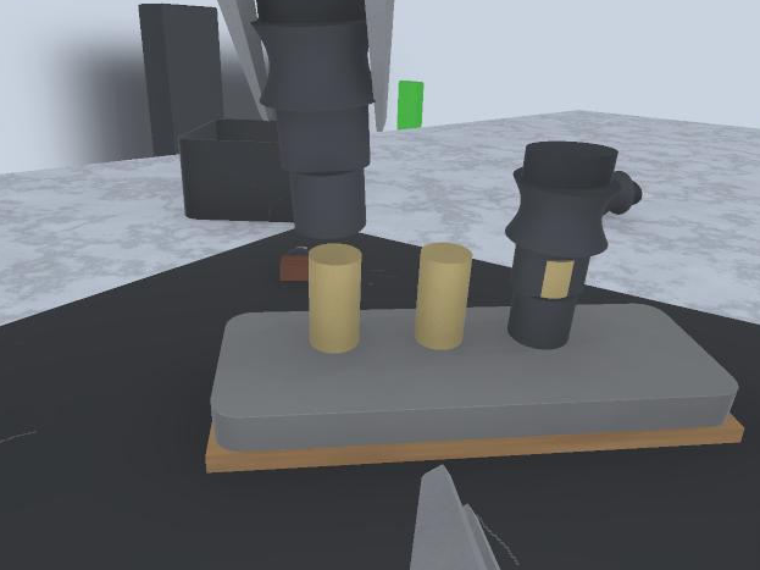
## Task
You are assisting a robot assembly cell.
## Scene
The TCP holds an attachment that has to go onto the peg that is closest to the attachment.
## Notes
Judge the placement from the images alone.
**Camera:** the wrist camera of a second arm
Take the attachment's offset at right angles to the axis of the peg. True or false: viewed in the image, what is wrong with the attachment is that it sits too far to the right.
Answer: False
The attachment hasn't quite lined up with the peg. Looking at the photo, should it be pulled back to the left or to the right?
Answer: It should be pulled back to the right.
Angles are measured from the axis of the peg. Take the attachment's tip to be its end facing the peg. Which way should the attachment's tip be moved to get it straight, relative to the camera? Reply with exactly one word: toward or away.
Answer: toward
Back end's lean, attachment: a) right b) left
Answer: b
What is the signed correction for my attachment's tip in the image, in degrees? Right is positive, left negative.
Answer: -4°
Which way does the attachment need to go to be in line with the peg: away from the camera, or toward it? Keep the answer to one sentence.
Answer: It needs to go away from the camera.
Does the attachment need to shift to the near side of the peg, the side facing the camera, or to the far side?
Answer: far
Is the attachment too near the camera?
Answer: Yes
